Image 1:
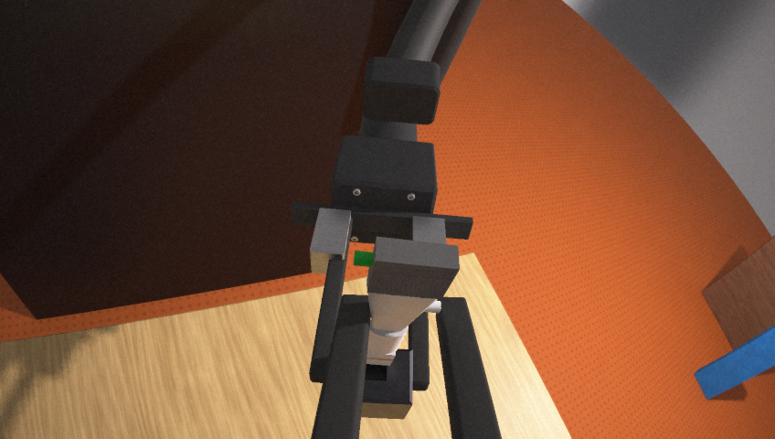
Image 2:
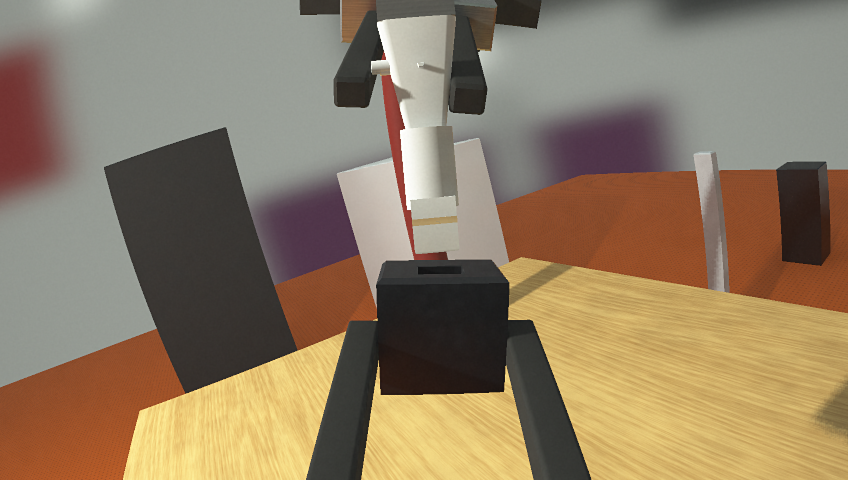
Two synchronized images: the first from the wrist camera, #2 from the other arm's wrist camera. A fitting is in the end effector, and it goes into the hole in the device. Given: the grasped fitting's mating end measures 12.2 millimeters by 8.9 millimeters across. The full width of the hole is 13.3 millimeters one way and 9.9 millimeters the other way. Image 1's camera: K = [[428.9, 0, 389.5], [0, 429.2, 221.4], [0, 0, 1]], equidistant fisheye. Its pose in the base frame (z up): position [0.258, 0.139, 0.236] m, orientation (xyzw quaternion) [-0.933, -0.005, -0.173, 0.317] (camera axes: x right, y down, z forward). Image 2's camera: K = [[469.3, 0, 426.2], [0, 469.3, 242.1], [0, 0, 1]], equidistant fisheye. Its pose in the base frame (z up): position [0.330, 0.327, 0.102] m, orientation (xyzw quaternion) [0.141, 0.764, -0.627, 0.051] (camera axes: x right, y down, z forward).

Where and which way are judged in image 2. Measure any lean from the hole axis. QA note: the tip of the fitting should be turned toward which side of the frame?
Left

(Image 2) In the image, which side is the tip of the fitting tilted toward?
Right

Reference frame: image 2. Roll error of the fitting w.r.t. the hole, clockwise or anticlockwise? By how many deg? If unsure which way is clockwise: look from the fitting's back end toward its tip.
0°

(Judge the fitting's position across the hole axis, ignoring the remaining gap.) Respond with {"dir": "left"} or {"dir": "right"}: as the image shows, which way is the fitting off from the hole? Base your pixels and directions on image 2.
{"dir": "left"}

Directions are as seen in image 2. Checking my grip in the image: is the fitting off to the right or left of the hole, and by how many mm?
Left, 1.1 mm

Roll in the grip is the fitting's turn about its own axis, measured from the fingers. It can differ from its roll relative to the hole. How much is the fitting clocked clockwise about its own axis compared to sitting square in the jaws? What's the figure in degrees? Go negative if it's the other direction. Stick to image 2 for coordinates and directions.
0

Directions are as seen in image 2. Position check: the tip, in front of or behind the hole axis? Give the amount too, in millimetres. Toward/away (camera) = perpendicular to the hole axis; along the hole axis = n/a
in front, 4.1 mm

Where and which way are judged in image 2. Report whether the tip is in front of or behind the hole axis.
in front

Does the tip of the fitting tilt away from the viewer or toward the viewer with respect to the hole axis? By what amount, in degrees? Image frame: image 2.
toward, 1°

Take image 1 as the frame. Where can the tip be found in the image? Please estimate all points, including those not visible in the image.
(375, 355)

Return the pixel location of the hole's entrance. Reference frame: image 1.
(371, 368)

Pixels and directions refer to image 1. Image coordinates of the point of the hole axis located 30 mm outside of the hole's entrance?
(374, 344)

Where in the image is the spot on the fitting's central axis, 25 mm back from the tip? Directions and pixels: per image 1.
(384, 334)

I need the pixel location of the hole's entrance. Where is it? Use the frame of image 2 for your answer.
(440, 269)

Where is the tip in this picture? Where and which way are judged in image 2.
(436, 249)

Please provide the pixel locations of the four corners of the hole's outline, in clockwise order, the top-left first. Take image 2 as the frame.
(417, 266), (461, 265), (464, 273), (418, 274)

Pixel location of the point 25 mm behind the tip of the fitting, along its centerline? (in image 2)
(429, 161)

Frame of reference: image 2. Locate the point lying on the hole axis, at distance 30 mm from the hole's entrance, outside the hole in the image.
(440, 167)

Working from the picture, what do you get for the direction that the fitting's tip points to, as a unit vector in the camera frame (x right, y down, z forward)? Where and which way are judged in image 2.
[0.09, 0.98, 0.16]

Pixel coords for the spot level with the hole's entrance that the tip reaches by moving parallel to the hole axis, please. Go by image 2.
(436, 273)

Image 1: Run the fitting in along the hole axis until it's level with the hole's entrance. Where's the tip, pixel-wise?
(374, 360)
